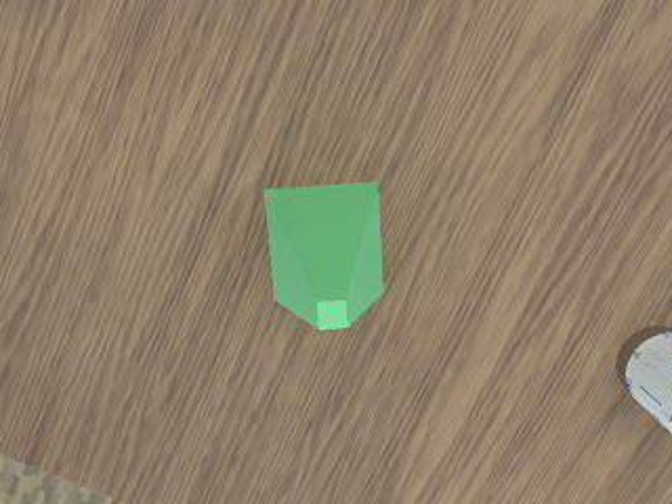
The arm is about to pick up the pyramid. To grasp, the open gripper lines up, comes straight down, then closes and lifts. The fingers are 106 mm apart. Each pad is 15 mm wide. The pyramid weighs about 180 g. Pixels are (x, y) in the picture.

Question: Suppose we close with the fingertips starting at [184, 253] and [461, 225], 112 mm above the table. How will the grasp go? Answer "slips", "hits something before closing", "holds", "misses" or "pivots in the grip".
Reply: misses
